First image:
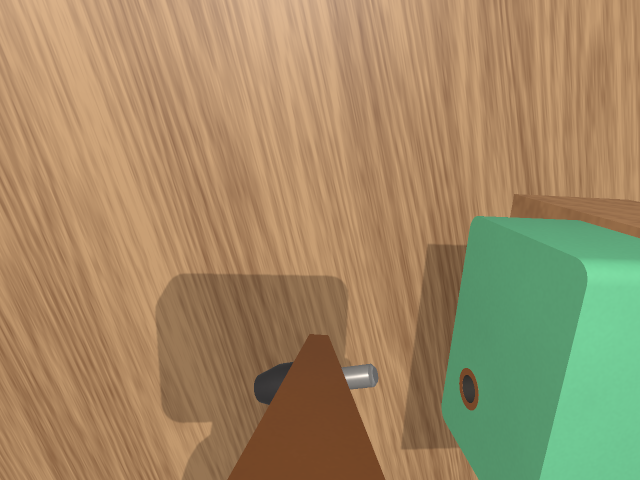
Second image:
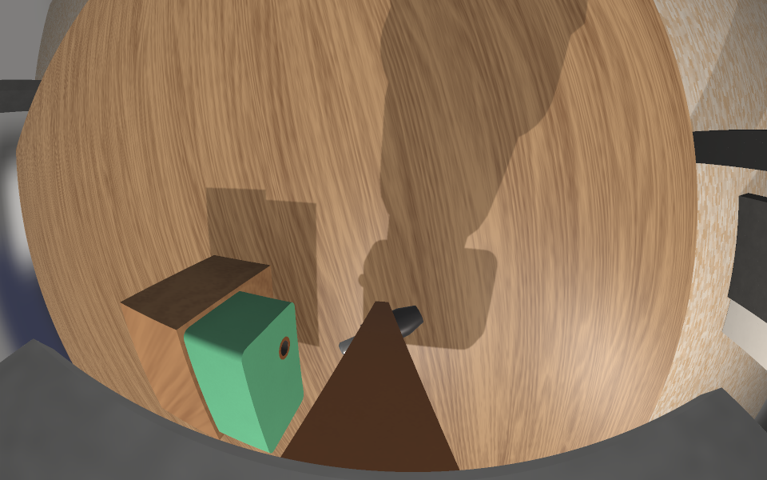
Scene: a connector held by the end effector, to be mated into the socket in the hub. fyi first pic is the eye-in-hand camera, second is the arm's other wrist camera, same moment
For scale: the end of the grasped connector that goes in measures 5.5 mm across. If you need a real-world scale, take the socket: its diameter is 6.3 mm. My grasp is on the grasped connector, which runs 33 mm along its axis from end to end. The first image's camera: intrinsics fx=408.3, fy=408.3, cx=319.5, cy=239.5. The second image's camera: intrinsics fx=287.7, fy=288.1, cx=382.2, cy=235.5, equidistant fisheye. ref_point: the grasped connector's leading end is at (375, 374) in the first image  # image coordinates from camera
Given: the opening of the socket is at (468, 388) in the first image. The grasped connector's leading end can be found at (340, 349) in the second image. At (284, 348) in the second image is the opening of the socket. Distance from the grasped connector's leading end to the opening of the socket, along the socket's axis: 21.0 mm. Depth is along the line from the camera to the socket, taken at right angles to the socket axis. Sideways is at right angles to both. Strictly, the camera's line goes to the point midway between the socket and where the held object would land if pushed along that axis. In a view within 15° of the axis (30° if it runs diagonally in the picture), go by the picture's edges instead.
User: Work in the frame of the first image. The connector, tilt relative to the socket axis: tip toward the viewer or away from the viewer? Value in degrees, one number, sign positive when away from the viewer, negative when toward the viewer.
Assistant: -34
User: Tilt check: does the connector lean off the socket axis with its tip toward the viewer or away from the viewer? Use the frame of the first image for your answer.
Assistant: toward
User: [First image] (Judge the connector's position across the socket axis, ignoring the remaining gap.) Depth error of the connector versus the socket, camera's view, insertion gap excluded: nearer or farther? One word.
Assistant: farther
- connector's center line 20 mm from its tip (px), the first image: (304, 383)
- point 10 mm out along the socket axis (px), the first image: (427, 389)
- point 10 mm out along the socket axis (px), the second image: (308, 353)
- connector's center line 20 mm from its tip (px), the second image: (387, 328)
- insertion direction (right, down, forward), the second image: [-0.98, -0.10, 0.15]
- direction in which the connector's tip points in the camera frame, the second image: [-0.90, 0.39, -0.17]
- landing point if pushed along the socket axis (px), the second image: (291, 339)
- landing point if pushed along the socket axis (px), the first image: (457, 374)
